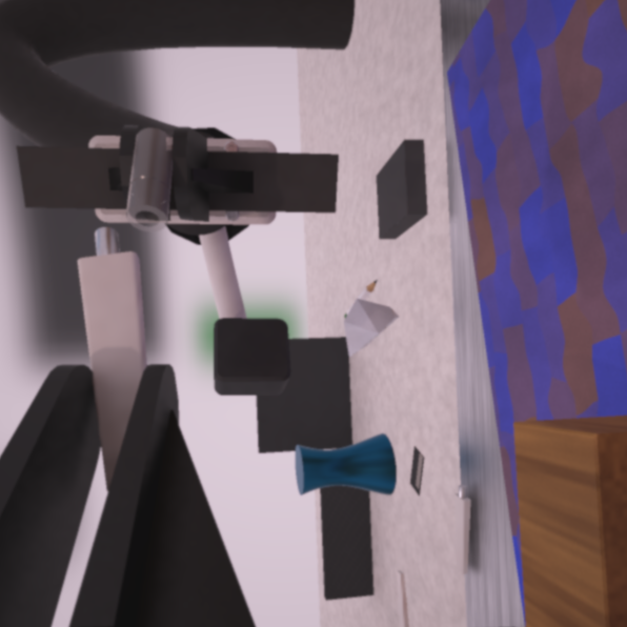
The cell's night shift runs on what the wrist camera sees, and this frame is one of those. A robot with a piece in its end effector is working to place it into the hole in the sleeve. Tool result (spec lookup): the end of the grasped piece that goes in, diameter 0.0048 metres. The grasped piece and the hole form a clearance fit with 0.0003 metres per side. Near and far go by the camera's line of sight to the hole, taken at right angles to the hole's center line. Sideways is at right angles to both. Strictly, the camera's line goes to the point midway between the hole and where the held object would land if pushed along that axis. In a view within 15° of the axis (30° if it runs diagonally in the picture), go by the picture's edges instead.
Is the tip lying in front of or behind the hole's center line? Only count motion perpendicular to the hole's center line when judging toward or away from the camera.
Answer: In front

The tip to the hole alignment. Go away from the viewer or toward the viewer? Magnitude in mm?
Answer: Away, 1 mm

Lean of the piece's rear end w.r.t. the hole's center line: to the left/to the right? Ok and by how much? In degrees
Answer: Right, 11°

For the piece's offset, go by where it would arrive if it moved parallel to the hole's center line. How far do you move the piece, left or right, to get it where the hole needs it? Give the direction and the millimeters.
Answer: 8 mm right

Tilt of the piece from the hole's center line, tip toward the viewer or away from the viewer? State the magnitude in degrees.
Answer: Toward, 2°

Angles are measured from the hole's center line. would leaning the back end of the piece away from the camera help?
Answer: no

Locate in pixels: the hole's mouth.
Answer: [147, 218]

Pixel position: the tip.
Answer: [106, 233]

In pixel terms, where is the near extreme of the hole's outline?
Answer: [148, 211]

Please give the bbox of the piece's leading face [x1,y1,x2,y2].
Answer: [94, 226, 117, 239]

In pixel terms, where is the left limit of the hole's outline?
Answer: [134, 216]

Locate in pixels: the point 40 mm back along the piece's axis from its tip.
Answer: [124, 412]

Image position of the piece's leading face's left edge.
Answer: [94, 232]

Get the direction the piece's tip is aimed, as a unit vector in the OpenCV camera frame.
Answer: [-0.19, -0.94, 0.28]

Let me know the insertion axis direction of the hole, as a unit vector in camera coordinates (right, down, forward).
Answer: [-0.03, -0.92, 0.39]

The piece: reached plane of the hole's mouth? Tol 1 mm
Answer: No

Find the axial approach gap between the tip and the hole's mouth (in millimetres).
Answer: 7 mm

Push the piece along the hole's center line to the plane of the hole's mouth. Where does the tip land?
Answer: [110, 207]

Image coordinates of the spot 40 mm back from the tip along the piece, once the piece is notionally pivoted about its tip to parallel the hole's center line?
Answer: [80, 410]

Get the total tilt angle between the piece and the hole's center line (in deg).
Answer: 11°
